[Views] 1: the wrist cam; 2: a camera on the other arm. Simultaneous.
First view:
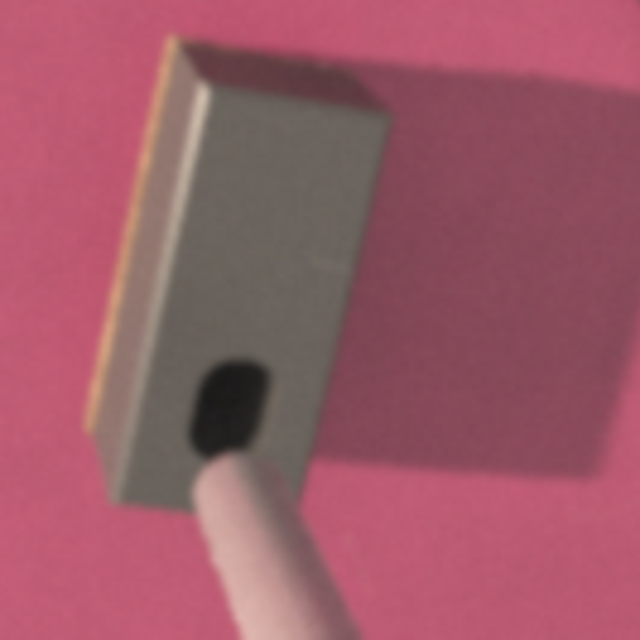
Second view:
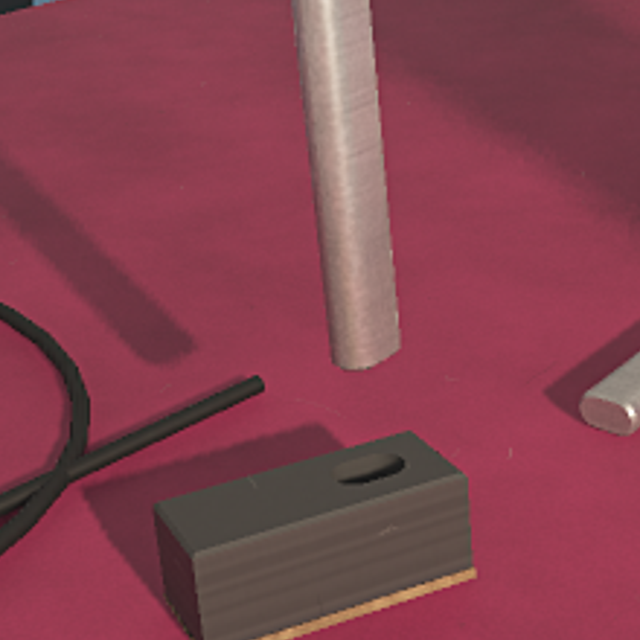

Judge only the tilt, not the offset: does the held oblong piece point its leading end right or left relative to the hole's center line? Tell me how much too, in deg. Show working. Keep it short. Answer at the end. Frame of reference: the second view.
Leading end at (366, 357)
50 mm back along its center line: (335, 50)
If it were straight, that would be at (341, 49)
The difference has a component of 5.8 px left
At about 6.73 px/mm, that's 5.8 / 6.73 = 0.9 mm
Its tail end leans asin(0.9 / 50) = 1° that way, so its leading end points right
Answer: right, 1 deg

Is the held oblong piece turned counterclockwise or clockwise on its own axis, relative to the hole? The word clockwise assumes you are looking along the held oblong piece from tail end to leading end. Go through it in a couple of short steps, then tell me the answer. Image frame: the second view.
Across its leading end, its midline runs from (350, 353) to (383, 360)
Matched to the hole, that would run from (357, 350) to (375, 364)
So it's rolled about 26° counterclockwise
Answer: counterclockwise

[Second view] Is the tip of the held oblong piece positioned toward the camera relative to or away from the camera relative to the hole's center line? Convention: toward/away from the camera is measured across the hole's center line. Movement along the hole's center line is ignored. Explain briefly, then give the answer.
The second view: leading end at (366, 357), hole at (368, 468)
The first view: leading end at (245, 508), hole at (233, 413)
Let g be the gap along the axis, d the offset away from the second view's camera, and s the offset to the right in the second view
s ≈ 1.3 mm
In the second view it looks 17.9 mm out along the axis: 0.88 g + 0.47 d = 17.9
In the first view it looks -2.4 mm across the axis (right is positive): 0.57 d - 0.82 s = -2.4
Solving: g = 21.6 mm, d = -2.3 mm
Answer: toward

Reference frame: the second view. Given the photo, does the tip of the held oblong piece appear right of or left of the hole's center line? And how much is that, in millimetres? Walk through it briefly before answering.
Leading end at (366, 357), hole at (368, 468)
Gap along the axis ≈ 21.5 mm
Pushed straight in, it lands at (376, 475)
Its miss has a component of 7.6 px right
Scale that way ≈ 5.96 px/mm
Offset = 7.6 / 5.96 = 1.3 mm
Answer: right, 1.3 mm
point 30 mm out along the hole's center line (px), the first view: (294, 554)
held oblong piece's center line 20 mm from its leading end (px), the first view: (292, 616)
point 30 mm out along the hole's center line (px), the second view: (354, 303)
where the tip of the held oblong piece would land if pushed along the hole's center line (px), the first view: (206, 411)
